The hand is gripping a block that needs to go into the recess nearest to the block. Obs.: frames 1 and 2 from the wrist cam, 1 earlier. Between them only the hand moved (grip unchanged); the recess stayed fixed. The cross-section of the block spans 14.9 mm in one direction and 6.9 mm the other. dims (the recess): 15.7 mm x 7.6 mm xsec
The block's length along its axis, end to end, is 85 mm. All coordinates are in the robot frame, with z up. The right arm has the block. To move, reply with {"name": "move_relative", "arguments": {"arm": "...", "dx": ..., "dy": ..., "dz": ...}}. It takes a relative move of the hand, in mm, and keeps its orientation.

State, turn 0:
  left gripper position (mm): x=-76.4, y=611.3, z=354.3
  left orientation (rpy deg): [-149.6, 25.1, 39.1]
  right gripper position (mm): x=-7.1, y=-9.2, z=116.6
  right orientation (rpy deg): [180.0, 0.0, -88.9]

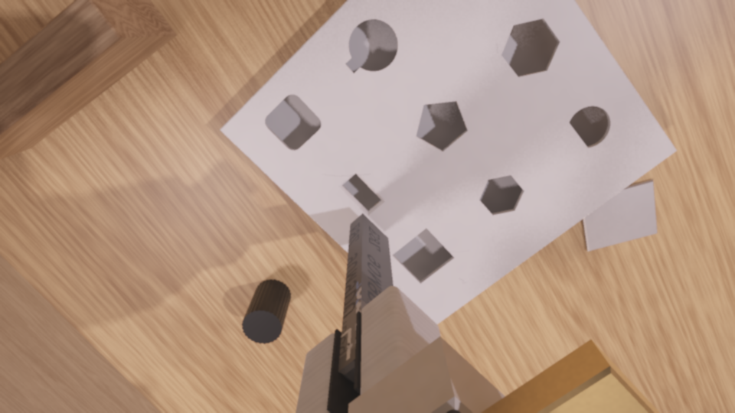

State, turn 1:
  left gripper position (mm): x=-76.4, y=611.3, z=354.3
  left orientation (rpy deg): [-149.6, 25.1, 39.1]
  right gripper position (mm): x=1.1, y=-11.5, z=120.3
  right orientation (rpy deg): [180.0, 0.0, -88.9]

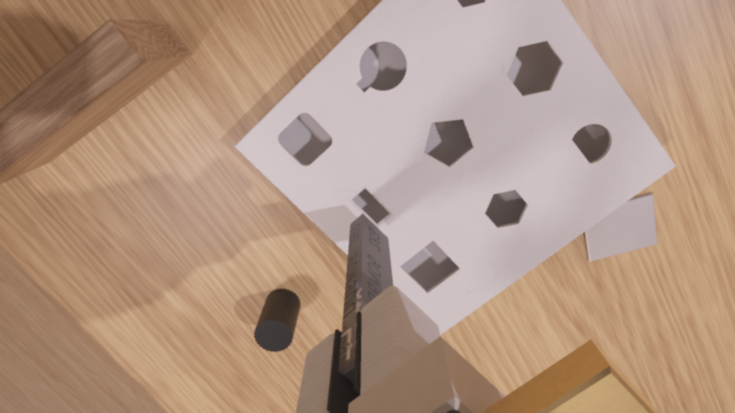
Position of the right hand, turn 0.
x=-7.1, y=-9.2, z=116.6
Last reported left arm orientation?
[-149.6, 25.1, 39.1]
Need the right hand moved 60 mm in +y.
{"name": "move_relative", "arguments": {"arm": "right", "dx": 0.0, "dy": 60.0, "dz": 0.0}}
